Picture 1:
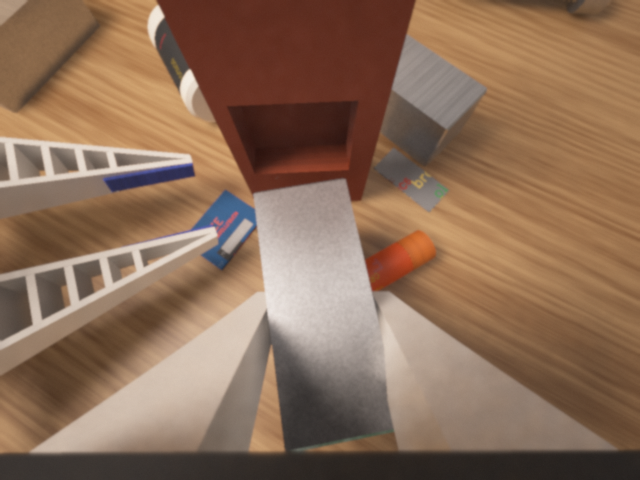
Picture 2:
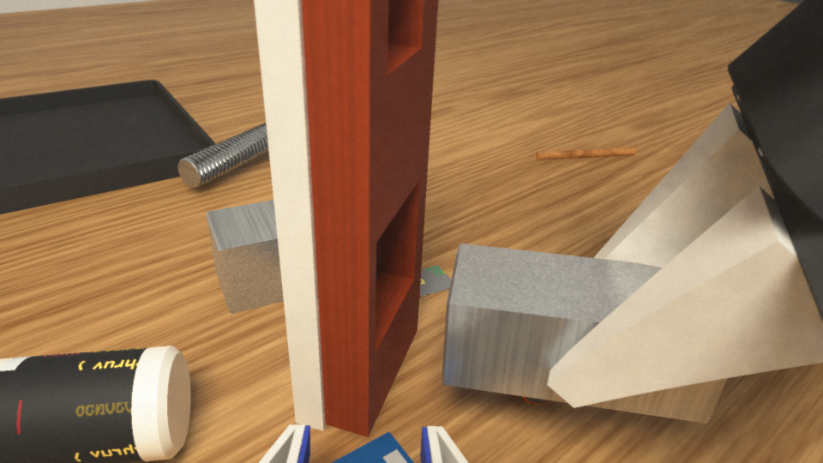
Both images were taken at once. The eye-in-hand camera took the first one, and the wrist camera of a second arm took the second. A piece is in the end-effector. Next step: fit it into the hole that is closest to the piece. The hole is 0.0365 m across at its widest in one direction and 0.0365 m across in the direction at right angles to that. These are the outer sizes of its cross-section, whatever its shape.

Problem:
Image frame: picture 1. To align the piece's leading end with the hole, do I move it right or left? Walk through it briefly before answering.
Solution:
Leading end at (302, 204), hole at (298, 143)
Gap along the axis ≈ 16.2 mm
Pushed straight in, it lands at (301, 164)
Its miss has a component of 2.3 px right
Scale that way ≈ 2.84 px/mm
Offset = 2.3 / 2.84 = 0.8 mm
Answer: Left
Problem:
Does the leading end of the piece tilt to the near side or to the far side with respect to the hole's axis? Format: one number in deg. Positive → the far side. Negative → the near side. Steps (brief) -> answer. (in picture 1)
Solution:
If it were straight, the piece would be seen about 65° from end-on
It's seen about 64° from end-on
Its tail end leans 65 - 64 = 1° to the near side, so its leading end points to the far side
Answer: 1
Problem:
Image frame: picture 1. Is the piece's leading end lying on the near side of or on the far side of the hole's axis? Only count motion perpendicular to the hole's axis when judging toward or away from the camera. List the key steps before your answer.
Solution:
Picture 1: leading end at (302, 204), hole at (298, 143)
Picture 2: leading end at (450, 311), hole at (398, 263)
Let g be the gap along the axis, d the offset away from picture 1's camera, and s the offset to the right in picture 1
s ≈ 0.8 mm
In picture 1 it looks 20.8 mm out along the axis: 0.81 g + 0.58 d = 20.8
In picture 2 it looks 10.5 mm across the axis (down is positive): 0.84 d - 0.55 s = 10.5
Solving: g = 16.4 mm, d = 13.0 mm
Answer: Far side
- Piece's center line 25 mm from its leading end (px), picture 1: (314, 271)
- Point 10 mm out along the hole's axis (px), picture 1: (298, 170)
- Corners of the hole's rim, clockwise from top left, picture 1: (226, 106), (358, 100), (348, 169), (254, 174)
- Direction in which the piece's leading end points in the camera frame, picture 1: [-0.18, -0.93, 0.31]
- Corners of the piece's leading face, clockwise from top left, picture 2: (457, 246), (452, 318), (441, 380), (446, 303)
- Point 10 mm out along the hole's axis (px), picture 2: (432, 270)
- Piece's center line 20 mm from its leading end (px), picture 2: (519, 320)
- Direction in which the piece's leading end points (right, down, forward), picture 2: [-0.98, -0.11, 0.14]
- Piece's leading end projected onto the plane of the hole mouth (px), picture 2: (397, 299)
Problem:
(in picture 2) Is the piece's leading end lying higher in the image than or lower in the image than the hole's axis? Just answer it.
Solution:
Lower
